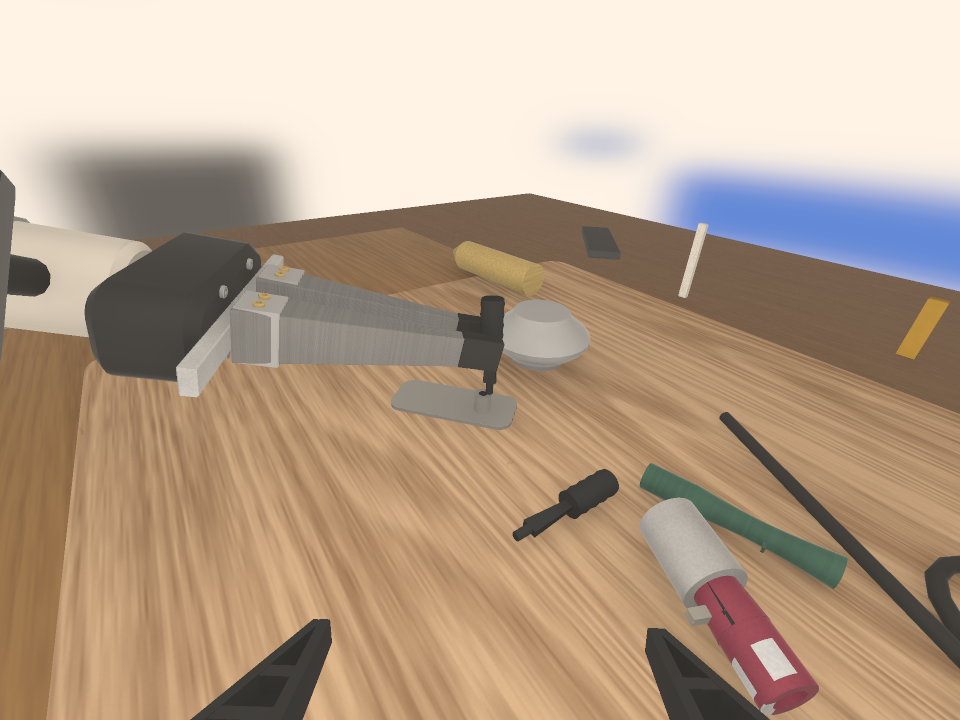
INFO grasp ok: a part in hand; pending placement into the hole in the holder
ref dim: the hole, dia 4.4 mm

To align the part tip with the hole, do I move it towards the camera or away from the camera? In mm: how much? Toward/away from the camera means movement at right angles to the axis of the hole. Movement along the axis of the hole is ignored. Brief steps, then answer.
Tip at (489, 393), hole at (483, 393)
Gap along the axis ≈ 0.7 mm
Pushed straight in, it lands at (489, 394)
Its miss has a component of 0.6 px towards the camera
Scale that way ≈ 1.08 px/mm
Offset = 0.6 / 1.08 = 0.6 mm
Final answer: Away, 0.6 mm
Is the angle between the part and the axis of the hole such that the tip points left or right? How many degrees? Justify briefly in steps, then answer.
Tip at (489, 393)
50 mm back along its center line: (492, 301)
If it were straight, that would be at (493, 305)
The difference has a component of 1.3 px left
At about 2.11 px/mm, that's 1.3 / 2.11 = 0.6 mm
Its upper end leans asin(0.6 / 50) = 1° that way, so its tip points right
Final answer: Right, 1°
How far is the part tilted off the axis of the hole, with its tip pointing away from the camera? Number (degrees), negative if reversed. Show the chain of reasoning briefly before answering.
Tip at (489, 393)
50 mm back along its center line: (492, 301)
If it were straight, that would be at (493, 305)
The difference has a component of 4.5 px away from the camera
At about 0.83 px/mm, that's 4.5 / 0.83 = 5.4 mm
Its upper end leans asin(5.4 / 50) = 6° that way, so its tip points towards the camera
Final answer: -6
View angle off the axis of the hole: 55°
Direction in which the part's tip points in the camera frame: [-0.02, 0.91, 0.42]
